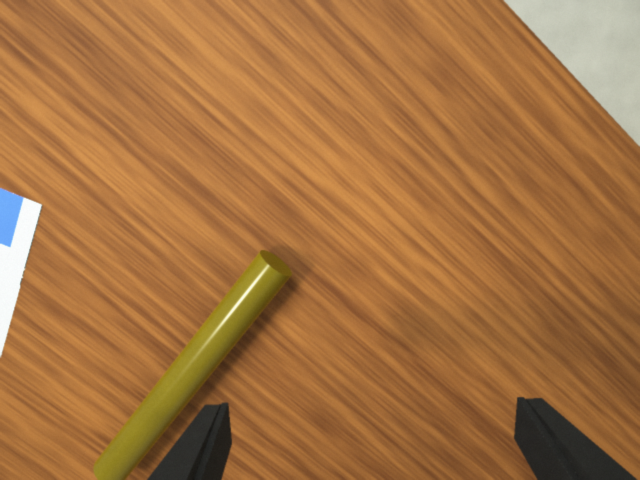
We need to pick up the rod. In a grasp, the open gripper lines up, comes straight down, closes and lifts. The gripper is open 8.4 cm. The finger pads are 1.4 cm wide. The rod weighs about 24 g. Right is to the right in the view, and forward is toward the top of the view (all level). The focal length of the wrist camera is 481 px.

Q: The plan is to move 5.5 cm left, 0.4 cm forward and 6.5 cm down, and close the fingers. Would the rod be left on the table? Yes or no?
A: No

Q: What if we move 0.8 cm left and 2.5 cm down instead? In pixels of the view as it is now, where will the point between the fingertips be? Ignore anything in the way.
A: [342, 375]
